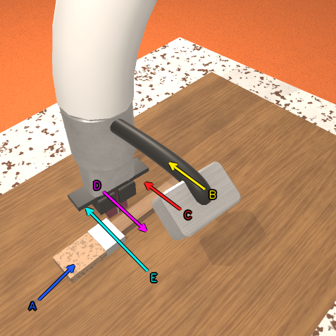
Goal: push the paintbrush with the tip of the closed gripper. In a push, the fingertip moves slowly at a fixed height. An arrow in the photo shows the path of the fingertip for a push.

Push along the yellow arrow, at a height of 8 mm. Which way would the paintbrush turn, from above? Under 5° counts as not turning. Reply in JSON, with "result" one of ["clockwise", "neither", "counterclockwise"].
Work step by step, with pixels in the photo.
The push goes from (204, 188) to (170, 163).
In the photo, it goes mostly left.
The center of mass is at (123, 224).
The push's line passes above the center of mass.
Pushing left, above the center of mass, turns it counterclockwise.
Answer: {"result": "counterclockwise"}
